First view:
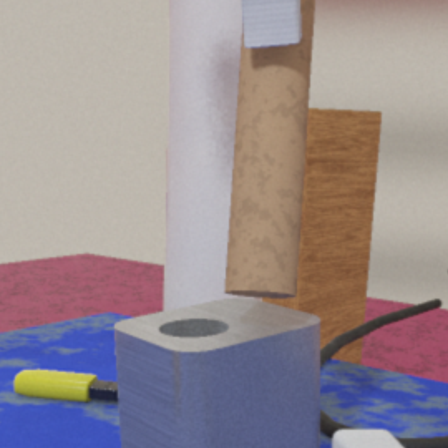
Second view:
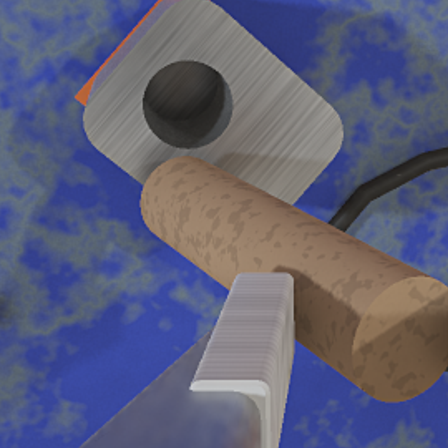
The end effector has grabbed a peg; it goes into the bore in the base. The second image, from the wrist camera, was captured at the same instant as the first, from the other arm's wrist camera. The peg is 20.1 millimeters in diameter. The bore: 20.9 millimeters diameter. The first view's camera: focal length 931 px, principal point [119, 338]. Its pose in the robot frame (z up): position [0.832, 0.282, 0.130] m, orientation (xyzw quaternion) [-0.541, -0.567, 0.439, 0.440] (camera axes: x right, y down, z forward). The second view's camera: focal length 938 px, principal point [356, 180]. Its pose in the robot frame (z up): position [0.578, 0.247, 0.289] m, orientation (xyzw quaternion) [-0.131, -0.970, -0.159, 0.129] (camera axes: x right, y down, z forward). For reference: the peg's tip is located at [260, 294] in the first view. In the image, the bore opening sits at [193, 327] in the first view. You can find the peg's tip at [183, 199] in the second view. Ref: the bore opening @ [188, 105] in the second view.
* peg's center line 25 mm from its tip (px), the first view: [265, 206]
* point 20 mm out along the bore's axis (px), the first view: [191, 260]
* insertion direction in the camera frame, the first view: [0.05, 0.96, 0.27]
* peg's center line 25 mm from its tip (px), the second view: [230, 228]
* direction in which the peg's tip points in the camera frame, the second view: [-0.54, -0.23, 0.81]
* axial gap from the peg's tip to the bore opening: 10.9 mm
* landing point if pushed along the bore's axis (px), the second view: [180, 188]
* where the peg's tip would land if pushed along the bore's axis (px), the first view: [260, 331]
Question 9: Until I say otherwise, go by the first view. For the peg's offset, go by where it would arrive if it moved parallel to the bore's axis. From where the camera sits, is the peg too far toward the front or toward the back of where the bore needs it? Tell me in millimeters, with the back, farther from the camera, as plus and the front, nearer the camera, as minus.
-5.8 mm
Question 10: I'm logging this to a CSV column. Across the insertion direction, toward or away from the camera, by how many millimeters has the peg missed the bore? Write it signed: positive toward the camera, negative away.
5.8
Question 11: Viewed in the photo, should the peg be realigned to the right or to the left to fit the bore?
Left
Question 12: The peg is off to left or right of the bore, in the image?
Right
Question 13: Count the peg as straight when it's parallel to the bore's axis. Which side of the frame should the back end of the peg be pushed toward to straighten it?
Left
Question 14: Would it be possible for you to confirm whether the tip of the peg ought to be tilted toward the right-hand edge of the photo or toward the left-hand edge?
It ought to be tilted toward the right-hand edge.
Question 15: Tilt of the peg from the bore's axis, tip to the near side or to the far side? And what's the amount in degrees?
19 deg to the near side
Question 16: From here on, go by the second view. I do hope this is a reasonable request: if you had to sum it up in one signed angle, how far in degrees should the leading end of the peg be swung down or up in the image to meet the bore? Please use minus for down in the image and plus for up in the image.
-2°
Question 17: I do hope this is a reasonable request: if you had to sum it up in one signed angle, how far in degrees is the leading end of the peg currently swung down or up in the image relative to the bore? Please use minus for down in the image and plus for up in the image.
+2°
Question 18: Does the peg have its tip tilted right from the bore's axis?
no
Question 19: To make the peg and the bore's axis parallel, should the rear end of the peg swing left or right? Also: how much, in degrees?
19 deg left
